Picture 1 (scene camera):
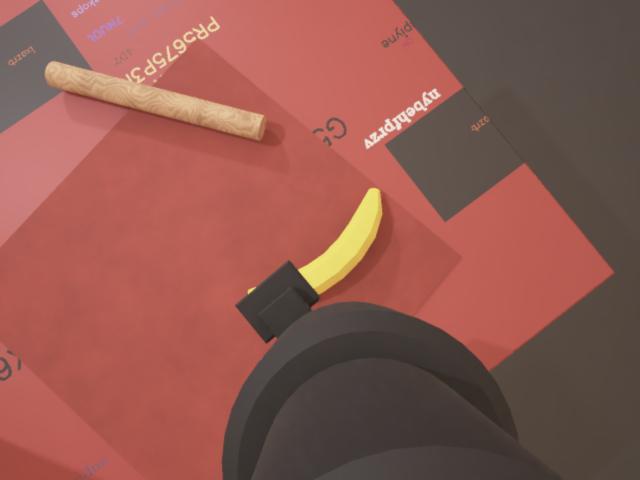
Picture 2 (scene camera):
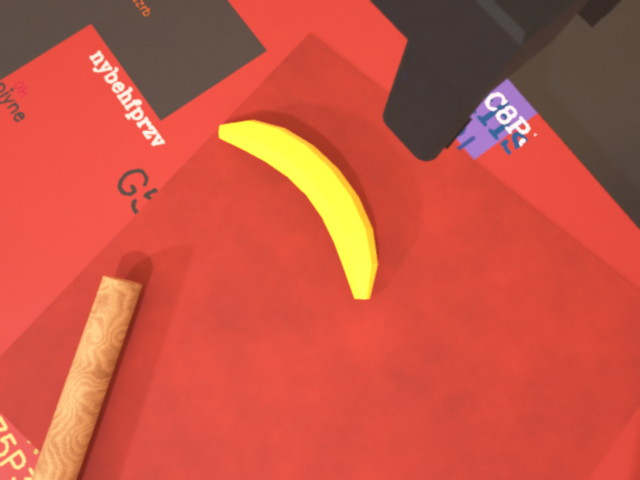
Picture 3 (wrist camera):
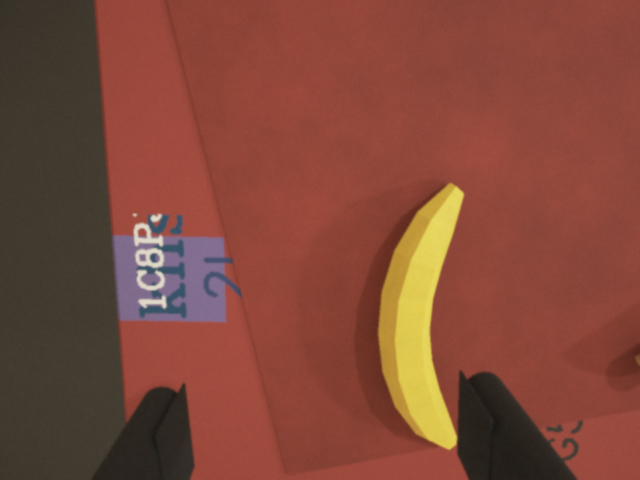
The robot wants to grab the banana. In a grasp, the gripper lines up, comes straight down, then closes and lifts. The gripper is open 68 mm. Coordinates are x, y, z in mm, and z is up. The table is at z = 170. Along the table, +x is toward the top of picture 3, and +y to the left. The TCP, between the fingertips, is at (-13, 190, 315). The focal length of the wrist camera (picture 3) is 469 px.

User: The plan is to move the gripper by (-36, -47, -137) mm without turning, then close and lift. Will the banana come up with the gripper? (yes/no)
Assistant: yes

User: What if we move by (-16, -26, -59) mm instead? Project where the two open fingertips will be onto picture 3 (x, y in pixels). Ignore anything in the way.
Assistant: (299, 368) and (475, 360)

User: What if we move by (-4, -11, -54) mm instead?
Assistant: (257, 346) and (441, 338)

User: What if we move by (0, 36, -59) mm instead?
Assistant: (132, 330) and (313, 322)

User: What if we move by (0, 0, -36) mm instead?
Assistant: (217, 359) and (424, 350)

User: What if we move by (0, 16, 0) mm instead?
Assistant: (127, 425) and (395, 413)

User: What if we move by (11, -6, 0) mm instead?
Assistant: (210, 384) and (483, 371)

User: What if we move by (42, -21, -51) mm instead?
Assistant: (282, 223) and (481, 215)
